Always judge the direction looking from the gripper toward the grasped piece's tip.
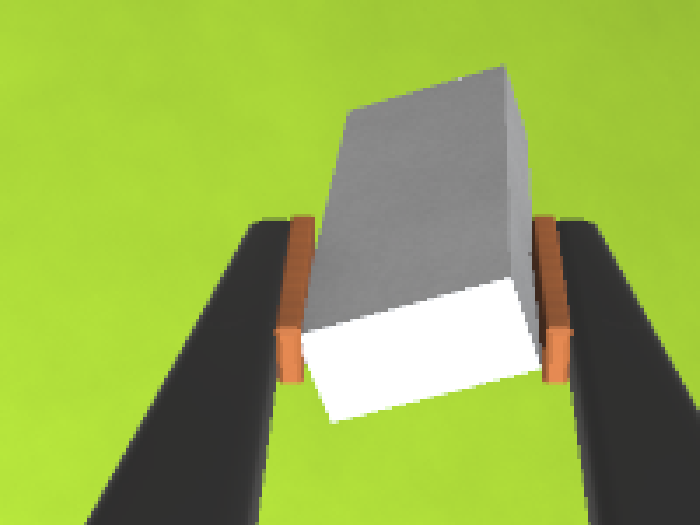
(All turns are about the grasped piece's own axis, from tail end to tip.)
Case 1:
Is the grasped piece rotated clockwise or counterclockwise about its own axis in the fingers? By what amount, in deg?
counterclockwise, 18°
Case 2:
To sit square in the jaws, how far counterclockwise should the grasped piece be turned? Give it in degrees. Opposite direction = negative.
-18
